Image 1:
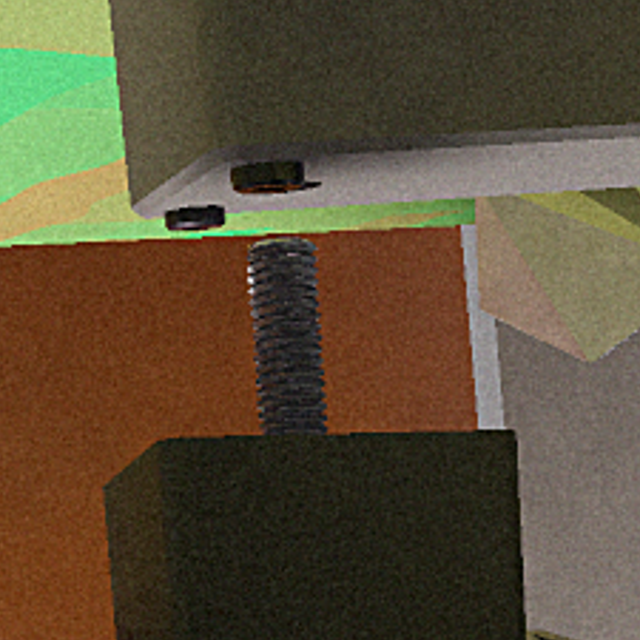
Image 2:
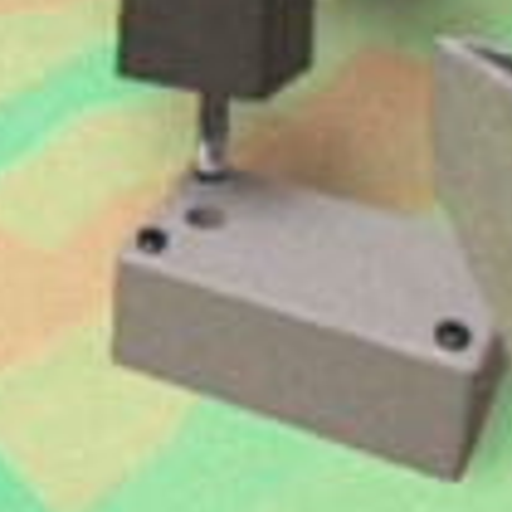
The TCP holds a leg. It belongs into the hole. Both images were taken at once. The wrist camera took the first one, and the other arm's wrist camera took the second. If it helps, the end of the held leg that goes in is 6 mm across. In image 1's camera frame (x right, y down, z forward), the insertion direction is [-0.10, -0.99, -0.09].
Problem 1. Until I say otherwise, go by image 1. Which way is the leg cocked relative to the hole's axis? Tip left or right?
right
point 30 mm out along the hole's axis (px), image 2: [216, 67]
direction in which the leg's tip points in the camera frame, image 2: [-0.04, 0.98, 0.20]
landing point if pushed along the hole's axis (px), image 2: [208, 194]
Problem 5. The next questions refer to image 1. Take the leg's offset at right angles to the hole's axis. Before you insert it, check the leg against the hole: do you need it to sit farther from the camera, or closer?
Farther
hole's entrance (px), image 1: [280, 188]
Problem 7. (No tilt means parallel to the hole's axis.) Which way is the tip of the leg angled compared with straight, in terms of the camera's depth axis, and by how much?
Away from the camera, 11°
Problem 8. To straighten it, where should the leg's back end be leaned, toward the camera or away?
It should be leaned away from the camera.
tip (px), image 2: [210, 166]
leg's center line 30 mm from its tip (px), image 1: [305, 604]
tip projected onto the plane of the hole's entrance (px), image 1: [274, 177]
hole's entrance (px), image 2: [206, 218]
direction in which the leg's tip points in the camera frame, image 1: [-0.07, -0.99, 0.10]
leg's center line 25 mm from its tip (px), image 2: [217, 33]
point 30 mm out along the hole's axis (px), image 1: [313, 524]
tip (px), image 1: [281, 246]
